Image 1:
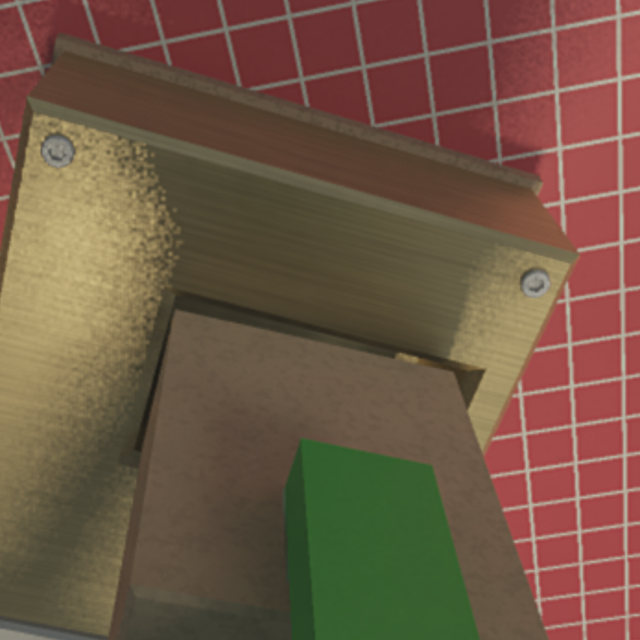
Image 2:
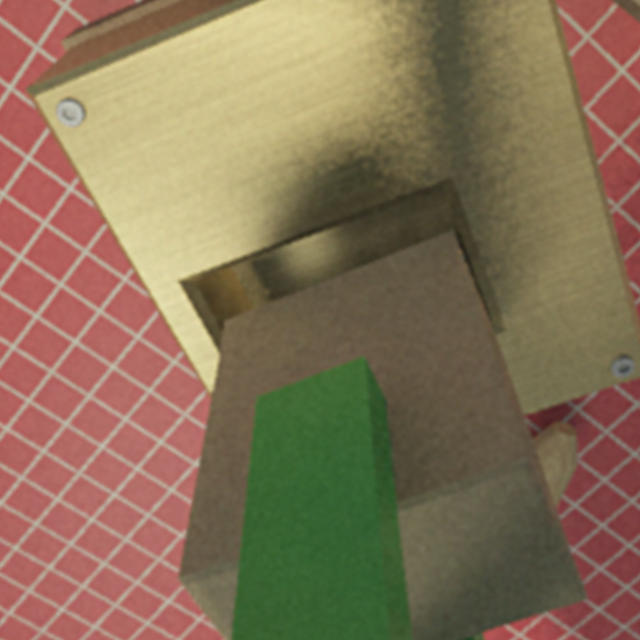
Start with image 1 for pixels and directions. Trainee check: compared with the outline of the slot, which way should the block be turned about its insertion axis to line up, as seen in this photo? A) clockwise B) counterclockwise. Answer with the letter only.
A
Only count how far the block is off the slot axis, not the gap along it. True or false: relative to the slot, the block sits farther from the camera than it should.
False
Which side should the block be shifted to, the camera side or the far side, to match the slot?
The far side, 4 mm.
